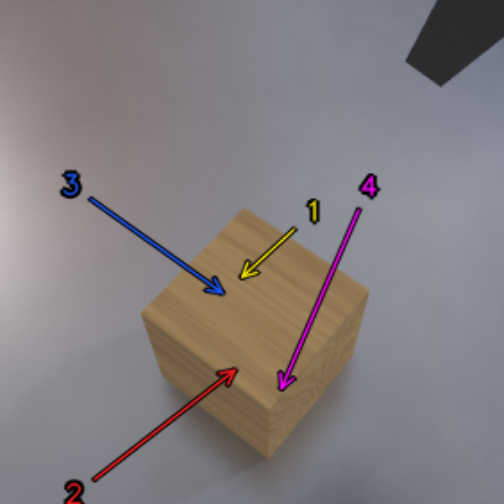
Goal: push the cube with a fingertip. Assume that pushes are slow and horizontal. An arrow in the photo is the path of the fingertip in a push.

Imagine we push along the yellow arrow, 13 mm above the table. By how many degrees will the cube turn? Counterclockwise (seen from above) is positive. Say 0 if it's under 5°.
9
